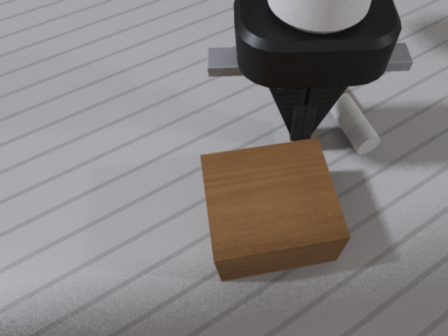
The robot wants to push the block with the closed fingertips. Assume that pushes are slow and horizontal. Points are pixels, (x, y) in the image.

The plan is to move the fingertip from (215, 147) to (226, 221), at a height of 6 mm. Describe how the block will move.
It slides, and turns counterclockwise by about 25° (seen from above).
